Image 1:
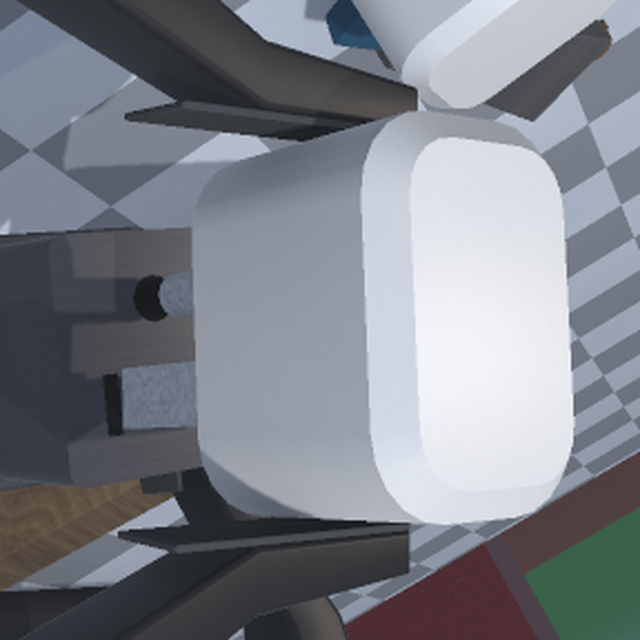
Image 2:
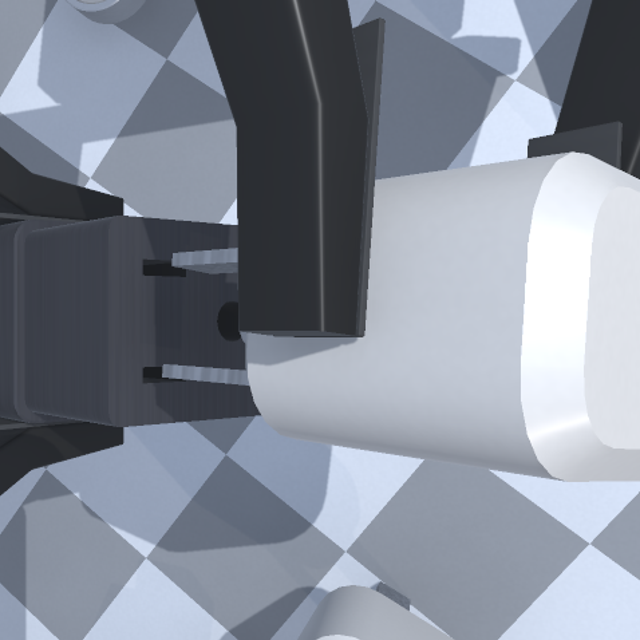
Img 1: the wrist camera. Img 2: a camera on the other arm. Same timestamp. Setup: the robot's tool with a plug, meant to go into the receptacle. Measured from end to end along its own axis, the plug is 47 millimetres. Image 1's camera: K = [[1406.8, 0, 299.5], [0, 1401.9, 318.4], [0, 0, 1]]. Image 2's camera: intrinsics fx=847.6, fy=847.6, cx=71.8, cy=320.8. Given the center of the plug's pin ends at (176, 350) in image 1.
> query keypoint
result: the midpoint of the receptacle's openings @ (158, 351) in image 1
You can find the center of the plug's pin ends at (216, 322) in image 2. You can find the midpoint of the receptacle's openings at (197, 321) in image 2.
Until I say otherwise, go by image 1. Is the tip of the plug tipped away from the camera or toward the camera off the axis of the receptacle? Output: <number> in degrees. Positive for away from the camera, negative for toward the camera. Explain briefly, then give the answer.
If it were straight, the plug would be seen about 33° from end-on
It's seen about 33° from end-on
Its rear end leans 33 - 33 = 0°
Answer: 0

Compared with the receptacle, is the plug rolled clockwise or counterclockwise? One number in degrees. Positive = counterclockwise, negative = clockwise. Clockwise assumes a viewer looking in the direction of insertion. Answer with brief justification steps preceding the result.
Across its tip, its midline runs from (174, 274) to (179, 426)
Matched to the receptacle, that would run from (167, 275) to (185, 425)
So it's rolled about 6° clockwise
Answer: -6

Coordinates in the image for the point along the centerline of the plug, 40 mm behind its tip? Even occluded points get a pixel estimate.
(434, 320)

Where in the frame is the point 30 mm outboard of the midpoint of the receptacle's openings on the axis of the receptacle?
(332, 346)

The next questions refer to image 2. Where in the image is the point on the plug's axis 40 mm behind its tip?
(571, 328)

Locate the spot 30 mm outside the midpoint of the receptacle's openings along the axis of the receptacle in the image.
(412, 321)

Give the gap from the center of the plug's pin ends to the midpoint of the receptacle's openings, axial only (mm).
3.3 mm

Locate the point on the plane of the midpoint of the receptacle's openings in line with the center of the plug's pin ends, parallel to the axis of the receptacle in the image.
(197, 322)

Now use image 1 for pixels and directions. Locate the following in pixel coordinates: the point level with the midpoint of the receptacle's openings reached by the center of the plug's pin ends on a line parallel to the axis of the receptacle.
(160, 350)
